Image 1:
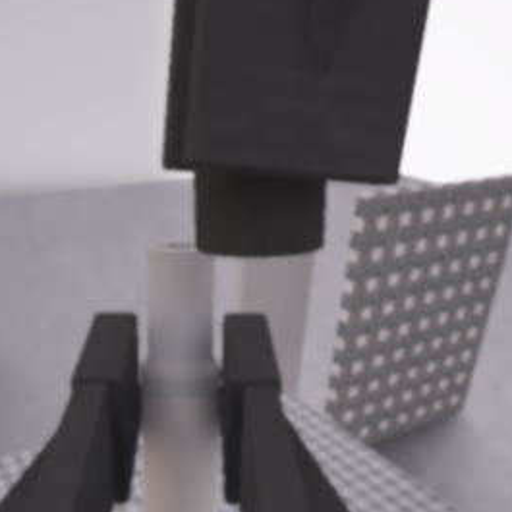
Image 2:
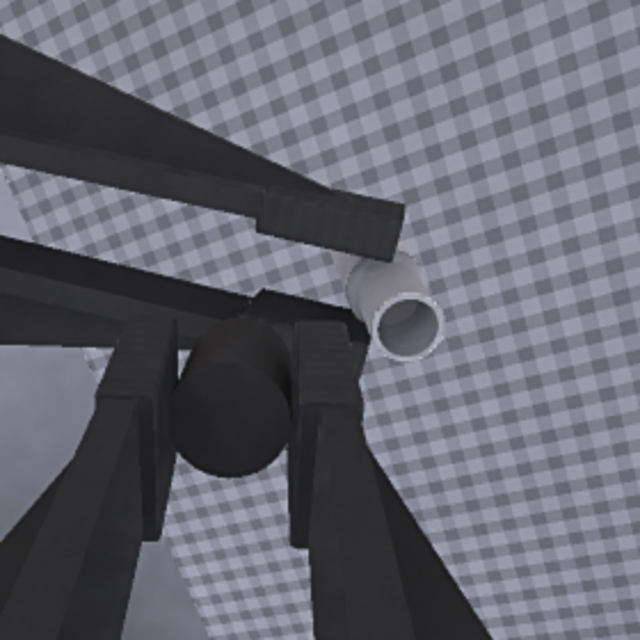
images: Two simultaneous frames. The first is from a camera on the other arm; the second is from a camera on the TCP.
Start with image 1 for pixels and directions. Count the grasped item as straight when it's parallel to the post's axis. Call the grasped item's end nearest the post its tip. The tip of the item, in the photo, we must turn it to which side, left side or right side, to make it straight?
left
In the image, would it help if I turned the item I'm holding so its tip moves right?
No
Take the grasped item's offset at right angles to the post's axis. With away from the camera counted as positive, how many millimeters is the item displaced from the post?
-26.3 mm
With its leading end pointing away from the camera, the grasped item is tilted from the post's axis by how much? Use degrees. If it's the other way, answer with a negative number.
3
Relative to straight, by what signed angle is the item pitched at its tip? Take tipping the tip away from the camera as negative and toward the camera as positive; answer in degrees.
-3°
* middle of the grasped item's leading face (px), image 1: (259, 247)
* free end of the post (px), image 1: (180, 246)
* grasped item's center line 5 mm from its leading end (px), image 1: (259, 210)
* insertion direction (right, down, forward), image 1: [0.00, 0.95, 0.31]
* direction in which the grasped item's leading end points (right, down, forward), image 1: [0.04, 0.94, 0.35]
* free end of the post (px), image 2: (407, 328)
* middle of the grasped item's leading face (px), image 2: (239, 367)
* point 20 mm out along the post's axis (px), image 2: (431, 370)
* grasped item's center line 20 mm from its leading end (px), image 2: (230, 409)
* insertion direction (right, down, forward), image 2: [0.07, -0.40, 0.91]
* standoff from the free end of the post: 2.3 mm
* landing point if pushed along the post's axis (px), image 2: (240, 363)
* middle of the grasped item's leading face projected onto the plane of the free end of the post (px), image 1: (258, 264)
